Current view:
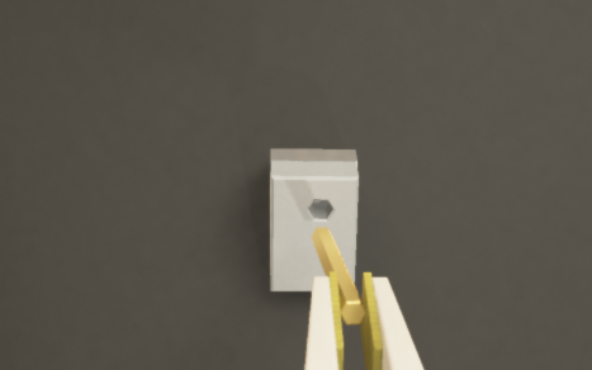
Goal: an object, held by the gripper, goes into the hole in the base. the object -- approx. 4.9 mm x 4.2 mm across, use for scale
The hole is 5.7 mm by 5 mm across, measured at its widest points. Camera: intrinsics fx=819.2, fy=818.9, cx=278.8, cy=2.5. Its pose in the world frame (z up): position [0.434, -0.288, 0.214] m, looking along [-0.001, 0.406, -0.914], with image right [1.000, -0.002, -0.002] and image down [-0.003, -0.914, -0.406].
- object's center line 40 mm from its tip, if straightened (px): (330, 361)

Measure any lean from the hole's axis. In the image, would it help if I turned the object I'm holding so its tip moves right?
Yes

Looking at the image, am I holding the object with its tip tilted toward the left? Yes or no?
Yes

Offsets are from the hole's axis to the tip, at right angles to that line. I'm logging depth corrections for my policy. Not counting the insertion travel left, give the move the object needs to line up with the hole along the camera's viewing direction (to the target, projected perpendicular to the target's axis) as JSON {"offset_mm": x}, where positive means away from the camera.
{"offset_mm": -2}

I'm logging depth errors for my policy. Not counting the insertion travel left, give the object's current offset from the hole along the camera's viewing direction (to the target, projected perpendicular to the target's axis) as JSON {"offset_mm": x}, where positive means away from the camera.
{"offset_mm": 2}
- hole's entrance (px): (320, 210)
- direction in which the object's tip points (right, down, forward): [-0.09, -0.05, 0.99]

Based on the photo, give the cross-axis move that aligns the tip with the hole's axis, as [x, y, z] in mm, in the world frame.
[0.1, 1.7, 1.5]
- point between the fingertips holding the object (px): (348, 300)
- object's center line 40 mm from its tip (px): (353, 312)
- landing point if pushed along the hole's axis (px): (320, 219)
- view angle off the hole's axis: 31°

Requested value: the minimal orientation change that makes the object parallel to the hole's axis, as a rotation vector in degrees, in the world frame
[14, -4, -4]

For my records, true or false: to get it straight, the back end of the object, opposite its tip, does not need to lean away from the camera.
False

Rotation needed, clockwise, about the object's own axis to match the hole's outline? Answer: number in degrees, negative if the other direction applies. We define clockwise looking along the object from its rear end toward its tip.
0
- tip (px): (321, 236)
